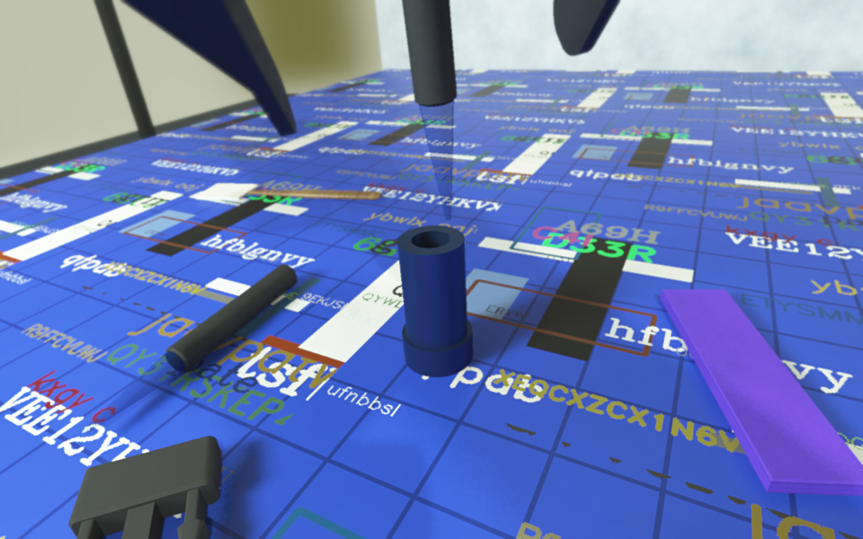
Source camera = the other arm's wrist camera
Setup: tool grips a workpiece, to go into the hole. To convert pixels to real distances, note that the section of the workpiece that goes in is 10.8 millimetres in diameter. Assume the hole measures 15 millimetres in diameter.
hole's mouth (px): [430, 239]
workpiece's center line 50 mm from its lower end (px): [432, 70]
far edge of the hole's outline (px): [430, 231]
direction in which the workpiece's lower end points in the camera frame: [0.11, 0.81, 0.57]
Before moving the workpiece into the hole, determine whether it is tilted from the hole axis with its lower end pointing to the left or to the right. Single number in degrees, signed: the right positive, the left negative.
3
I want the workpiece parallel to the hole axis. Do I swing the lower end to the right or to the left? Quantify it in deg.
left, 3°
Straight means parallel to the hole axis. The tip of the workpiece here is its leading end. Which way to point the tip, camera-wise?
Toward the camera.
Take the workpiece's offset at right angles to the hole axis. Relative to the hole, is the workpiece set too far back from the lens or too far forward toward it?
Too far forward toward the lens, 9.2 mm.
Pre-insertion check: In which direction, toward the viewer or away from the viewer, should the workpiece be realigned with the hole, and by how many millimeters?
Away from the viewer, 9.2 mm
